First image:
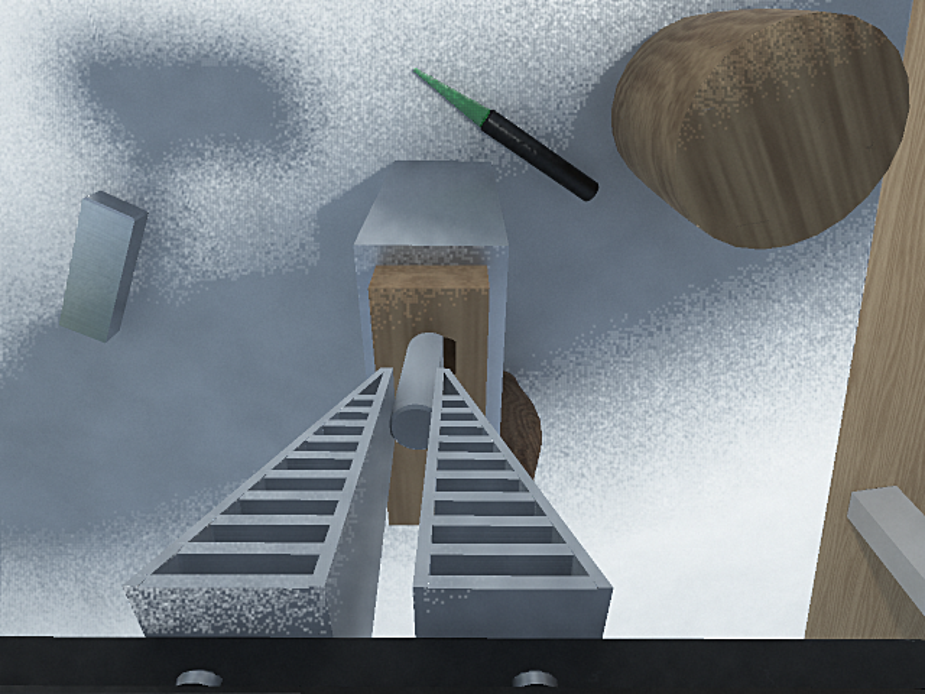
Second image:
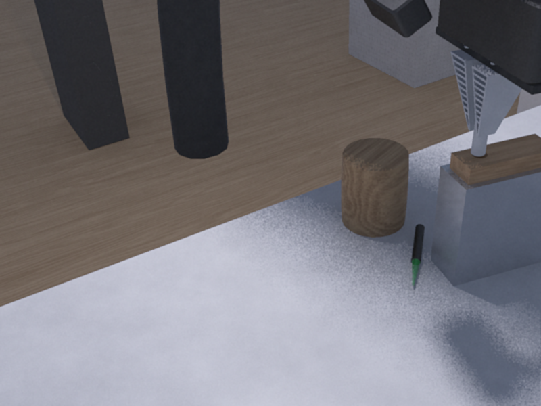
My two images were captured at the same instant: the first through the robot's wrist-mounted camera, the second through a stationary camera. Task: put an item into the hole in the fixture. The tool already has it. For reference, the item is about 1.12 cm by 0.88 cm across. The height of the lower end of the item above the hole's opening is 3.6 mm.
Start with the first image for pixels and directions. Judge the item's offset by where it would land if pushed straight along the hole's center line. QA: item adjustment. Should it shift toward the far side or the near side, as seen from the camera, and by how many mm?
Far side, 3.7 mm
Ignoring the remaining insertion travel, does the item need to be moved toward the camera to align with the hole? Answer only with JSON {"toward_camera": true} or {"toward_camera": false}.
{"toward_camera": false}
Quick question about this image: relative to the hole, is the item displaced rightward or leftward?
It's displaced leftward.
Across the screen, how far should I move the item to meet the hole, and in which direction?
2.9 mm to the right
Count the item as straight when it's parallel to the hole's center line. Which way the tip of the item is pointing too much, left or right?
It points too much to the right.
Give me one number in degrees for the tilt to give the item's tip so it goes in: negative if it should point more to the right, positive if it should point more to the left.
+2°
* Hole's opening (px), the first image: (441, 357)
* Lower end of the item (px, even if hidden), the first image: (430, 351)
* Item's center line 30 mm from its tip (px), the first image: (417, 426)
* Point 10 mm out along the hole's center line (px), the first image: (440, 379)
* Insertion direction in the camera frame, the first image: [0.00, -0.50, 0.86]
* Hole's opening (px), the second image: (479, 154)
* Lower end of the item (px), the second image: (477, 153)
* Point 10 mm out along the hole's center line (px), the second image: (481, 143)
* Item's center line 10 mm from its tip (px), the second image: (479, 142)
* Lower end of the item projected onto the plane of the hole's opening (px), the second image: (477, 156)
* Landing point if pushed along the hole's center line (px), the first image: (431, 344)
